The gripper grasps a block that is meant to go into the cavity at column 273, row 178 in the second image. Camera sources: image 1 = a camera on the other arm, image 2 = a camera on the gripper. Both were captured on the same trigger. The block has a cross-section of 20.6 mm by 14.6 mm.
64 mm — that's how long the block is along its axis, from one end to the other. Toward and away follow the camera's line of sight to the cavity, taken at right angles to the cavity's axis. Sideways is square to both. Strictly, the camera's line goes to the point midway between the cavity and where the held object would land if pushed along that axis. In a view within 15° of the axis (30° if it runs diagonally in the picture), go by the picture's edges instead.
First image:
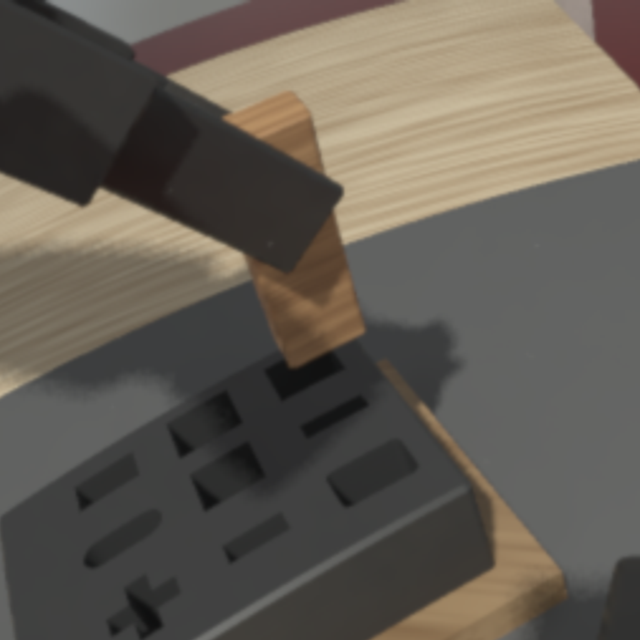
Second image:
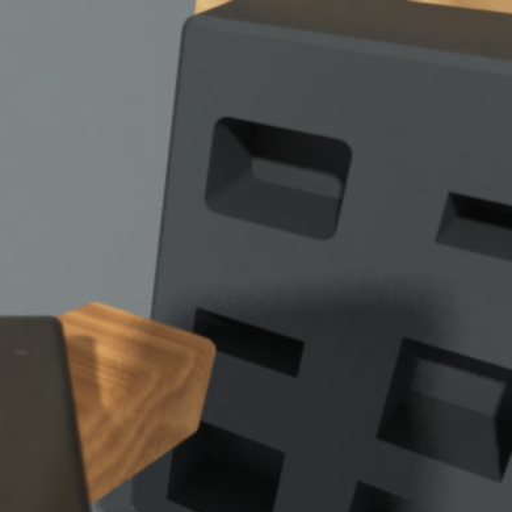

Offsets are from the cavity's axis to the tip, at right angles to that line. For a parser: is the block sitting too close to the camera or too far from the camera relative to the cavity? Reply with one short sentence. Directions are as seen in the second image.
It is too far from the camera.
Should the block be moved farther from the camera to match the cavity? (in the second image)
No
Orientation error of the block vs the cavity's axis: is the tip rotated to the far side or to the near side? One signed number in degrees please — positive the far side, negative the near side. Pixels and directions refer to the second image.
9
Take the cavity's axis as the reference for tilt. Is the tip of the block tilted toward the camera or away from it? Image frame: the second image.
away
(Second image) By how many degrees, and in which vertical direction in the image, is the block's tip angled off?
7° down
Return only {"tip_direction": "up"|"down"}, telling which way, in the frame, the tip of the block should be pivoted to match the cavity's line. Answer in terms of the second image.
{"tip_direction": "up"}
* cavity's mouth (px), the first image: (371, 471)
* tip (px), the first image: (319, 334)
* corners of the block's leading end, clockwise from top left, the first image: (275, 337), (345, 302), (365, 332), (293, 368)
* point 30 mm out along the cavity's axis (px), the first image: (336, 381)
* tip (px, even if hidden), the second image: (142, 366)
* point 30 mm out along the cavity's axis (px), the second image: (182, 242)
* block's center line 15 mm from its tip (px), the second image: (90, 393)
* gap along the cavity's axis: 32.1 mm
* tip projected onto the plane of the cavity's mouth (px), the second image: (238, 285)
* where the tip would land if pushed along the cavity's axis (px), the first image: (355, 428)
